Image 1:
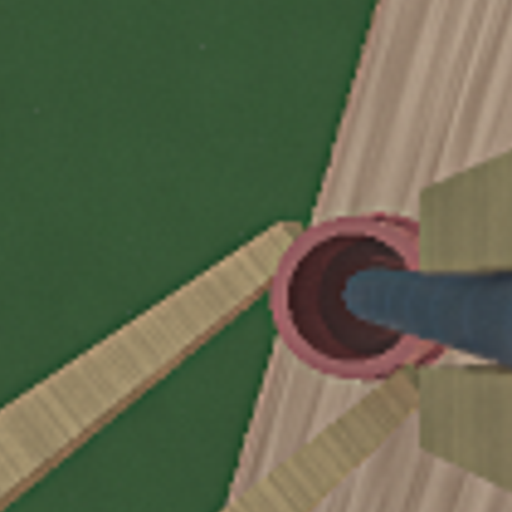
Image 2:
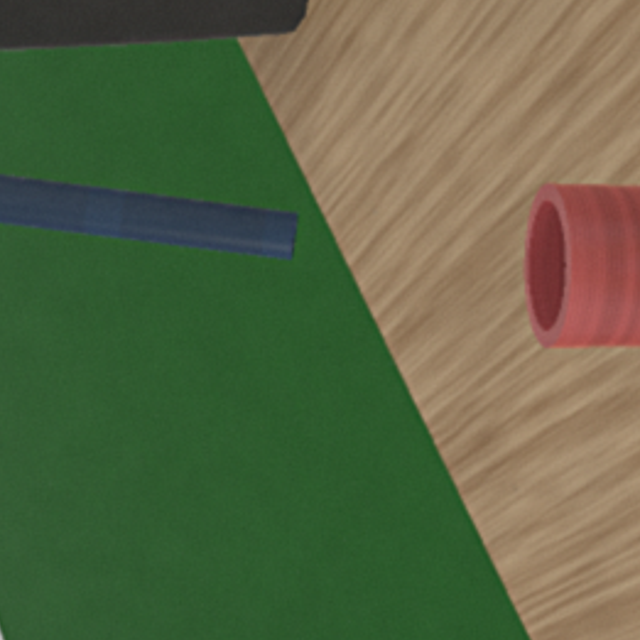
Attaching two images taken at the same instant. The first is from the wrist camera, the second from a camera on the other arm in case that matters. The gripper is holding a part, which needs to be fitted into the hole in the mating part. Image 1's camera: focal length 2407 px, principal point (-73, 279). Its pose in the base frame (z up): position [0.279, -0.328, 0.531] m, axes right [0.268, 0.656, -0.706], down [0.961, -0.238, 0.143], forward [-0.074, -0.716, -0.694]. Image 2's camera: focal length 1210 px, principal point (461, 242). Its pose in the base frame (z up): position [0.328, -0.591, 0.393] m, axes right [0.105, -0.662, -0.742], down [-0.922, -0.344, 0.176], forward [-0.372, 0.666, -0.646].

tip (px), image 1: (370, 295)
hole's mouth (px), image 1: (351, 297)
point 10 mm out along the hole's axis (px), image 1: (341, 297)
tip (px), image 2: (294, 236)
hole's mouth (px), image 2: (546, 265)
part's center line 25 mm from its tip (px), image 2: (76, 208)
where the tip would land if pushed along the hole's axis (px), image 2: (536, 239)
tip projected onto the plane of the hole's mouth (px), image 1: (395, 295)
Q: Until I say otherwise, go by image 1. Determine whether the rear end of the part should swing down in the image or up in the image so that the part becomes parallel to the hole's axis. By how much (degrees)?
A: up, 0.6°
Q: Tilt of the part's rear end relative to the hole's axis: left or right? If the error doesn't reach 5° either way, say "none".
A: right
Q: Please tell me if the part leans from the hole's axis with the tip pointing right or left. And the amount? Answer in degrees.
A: left, 9.8°
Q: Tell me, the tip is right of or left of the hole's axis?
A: right
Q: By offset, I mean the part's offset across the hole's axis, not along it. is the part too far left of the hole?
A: no
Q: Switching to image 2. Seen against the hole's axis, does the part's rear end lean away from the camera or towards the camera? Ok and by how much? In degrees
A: away, 7.2°
